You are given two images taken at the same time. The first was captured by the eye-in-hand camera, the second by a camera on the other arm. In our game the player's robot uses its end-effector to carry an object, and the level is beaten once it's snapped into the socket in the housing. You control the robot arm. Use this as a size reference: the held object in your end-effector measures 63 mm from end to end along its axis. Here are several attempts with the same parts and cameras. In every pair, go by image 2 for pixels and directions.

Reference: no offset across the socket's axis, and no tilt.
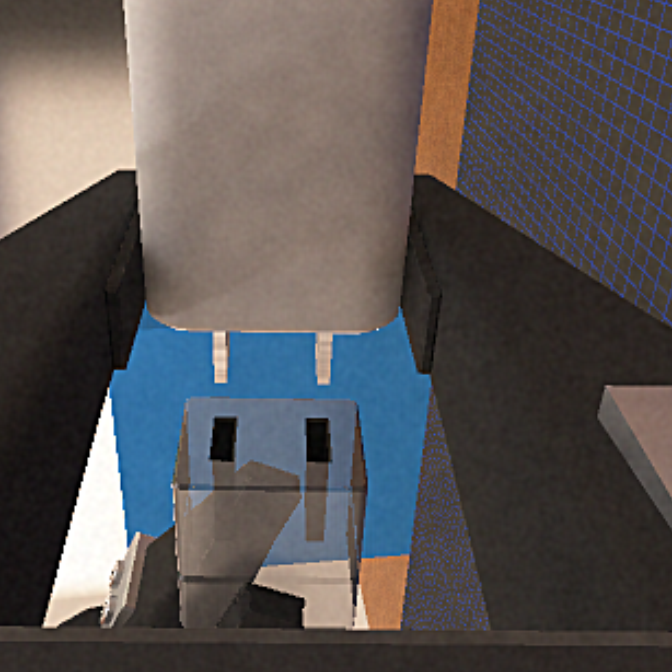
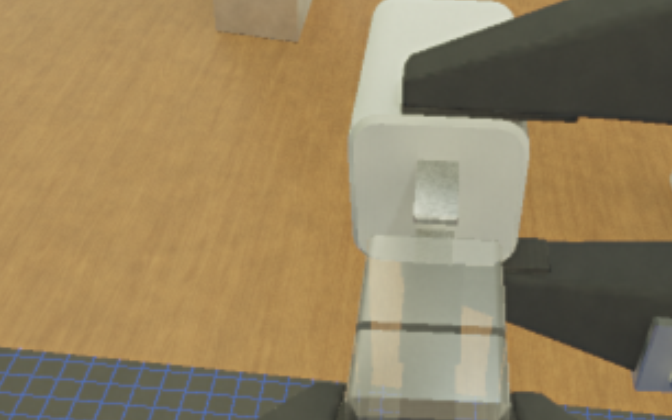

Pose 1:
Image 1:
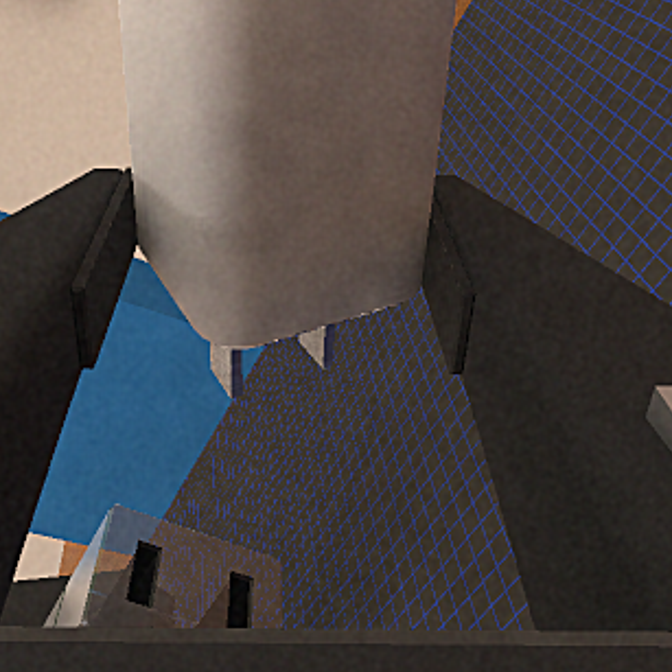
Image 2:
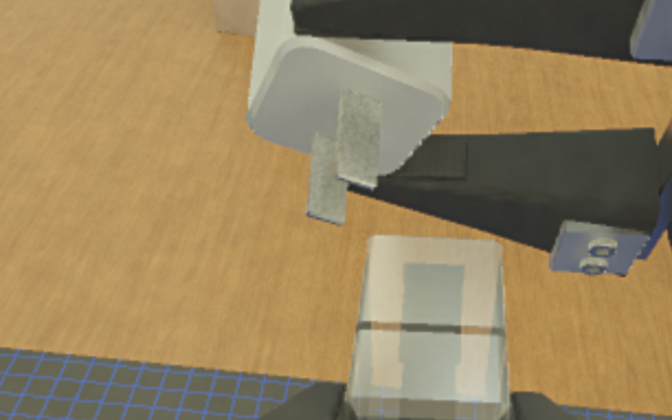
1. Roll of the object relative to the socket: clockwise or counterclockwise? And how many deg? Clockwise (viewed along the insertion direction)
counterclockwise, 27°
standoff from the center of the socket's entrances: 23.3 mm

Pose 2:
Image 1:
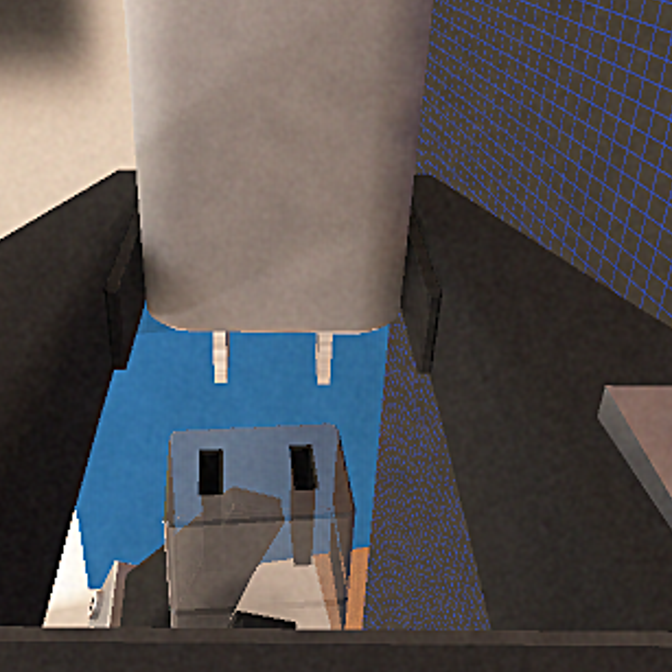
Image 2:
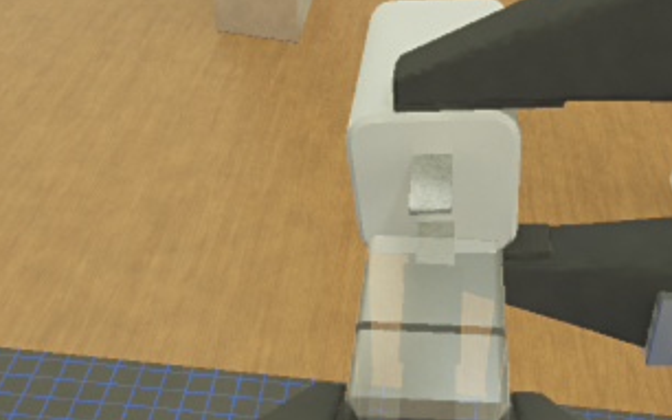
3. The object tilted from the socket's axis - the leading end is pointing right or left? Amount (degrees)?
0°
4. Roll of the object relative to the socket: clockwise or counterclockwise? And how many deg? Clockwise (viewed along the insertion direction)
clockwise, 5°
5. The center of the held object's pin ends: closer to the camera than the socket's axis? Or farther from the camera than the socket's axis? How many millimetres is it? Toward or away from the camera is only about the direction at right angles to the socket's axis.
farther, 1.8 mm
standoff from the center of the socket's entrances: 16.9 mm

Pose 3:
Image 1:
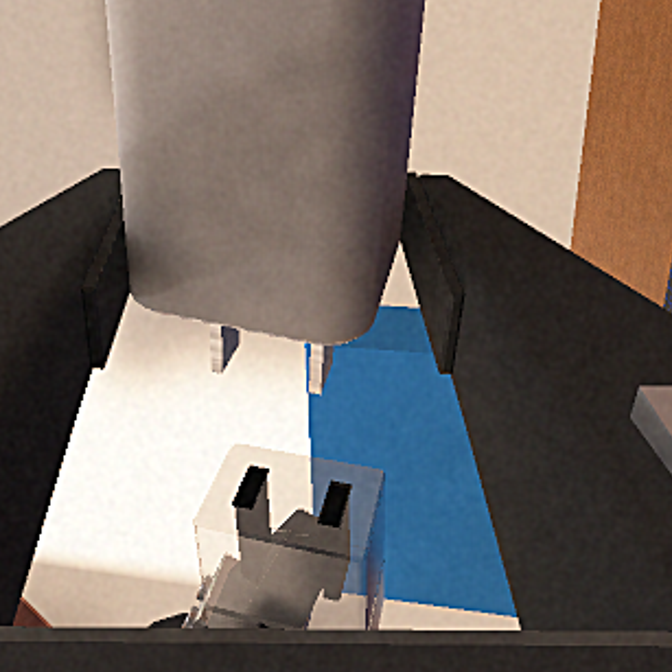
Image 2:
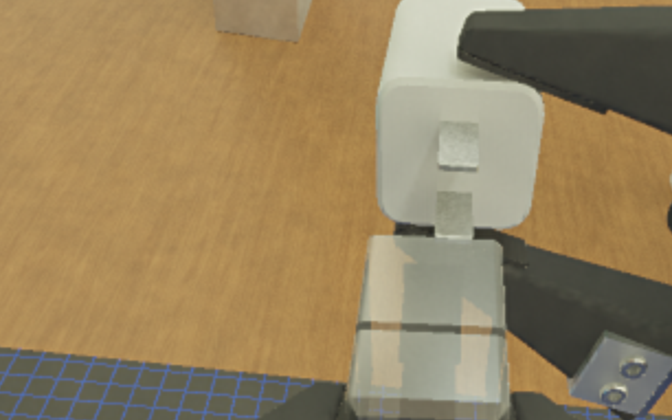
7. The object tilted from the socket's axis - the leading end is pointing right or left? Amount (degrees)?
0°
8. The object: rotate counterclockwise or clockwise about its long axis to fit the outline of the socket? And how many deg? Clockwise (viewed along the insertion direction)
0°
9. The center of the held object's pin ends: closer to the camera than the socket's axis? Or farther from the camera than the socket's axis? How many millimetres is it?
closer, 0.6 mm
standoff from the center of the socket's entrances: 24.5 mm

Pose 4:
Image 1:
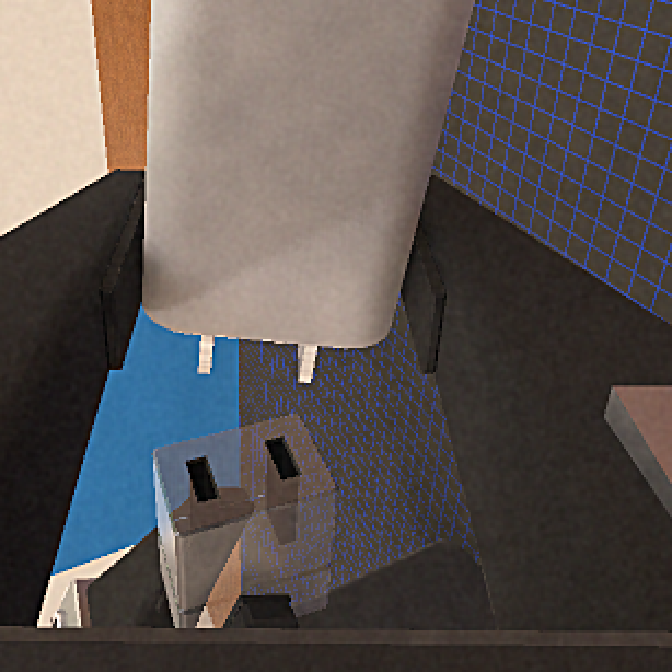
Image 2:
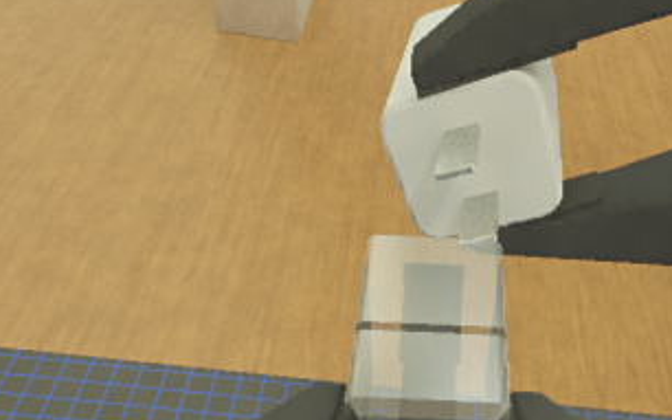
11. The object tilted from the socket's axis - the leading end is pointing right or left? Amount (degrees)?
left, 4°
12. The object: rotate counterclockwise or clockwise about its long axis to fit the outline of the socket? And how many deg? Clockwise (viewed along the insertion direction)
counterclockwise, 20°
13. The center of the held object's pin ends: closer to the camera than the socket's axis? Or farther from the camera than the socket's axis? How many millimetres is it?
farther, 0.1 mm
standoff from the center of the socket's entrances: 24.5 mm

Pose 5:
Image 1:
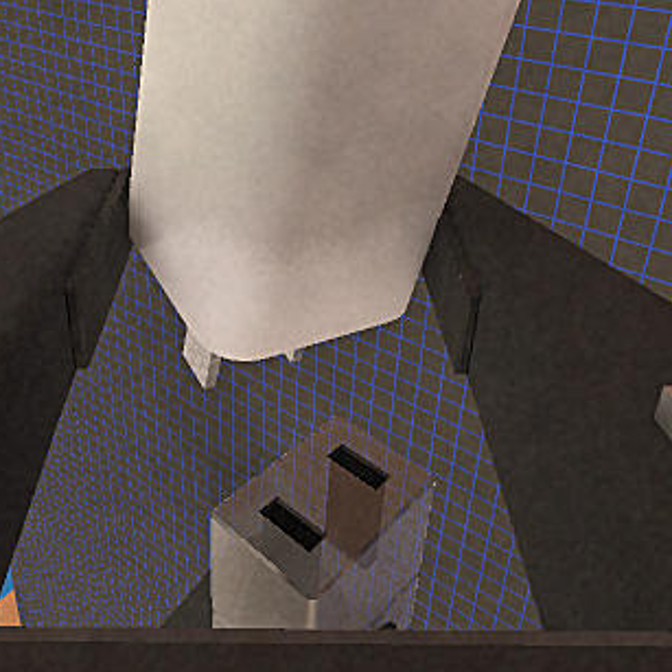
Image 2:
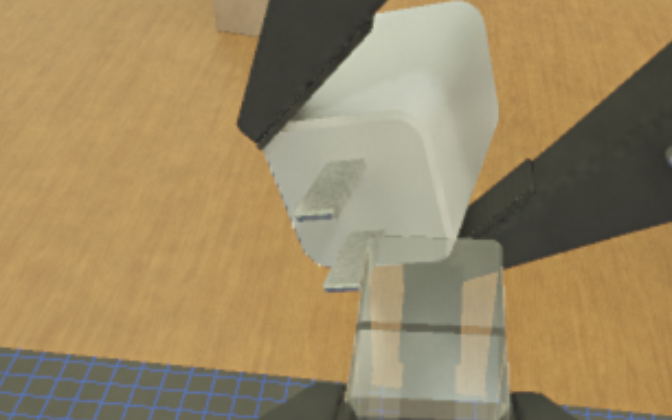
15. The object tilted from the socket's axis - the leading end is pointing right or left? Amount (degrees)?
left, 11°
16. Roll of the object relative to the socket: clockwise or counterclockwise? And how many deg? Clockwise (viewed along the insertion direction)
clockwise, 15°
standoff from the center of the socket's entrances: 11.8 mm
